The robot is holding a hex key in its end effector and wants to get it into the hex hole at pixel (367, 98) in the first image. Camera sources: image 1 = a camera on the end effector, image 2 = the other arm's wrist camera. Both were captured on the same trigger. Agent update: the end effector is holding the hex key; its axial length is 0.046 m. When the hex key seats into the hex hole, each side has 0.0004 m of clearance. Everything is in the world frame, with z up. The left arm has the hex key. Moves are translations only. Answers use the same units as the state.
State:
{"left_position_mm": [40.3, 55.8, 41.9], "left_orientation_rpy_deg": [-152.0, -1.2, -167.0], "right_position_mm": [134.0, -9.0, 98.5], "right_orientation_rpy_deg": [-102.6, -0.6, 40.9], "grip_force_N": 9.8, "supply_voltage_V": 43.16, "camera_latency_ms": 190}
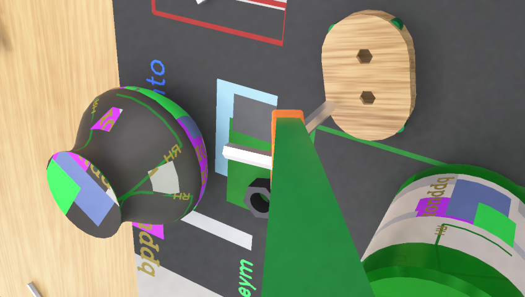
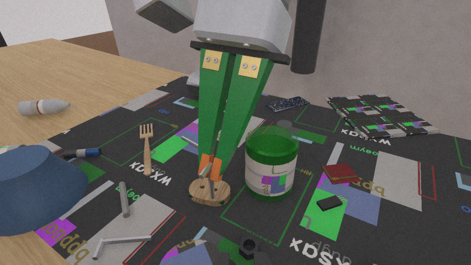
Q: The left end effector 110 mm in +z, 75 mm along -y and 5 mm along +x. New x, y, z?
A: [45.3, -19.2, 151.9]

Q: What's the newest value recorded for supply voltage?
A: 43.16 V

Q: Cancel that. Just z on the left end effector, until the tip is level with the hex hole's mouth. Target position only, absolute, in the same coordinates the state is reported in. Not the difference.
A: [40.3, 55.8, 39.3]
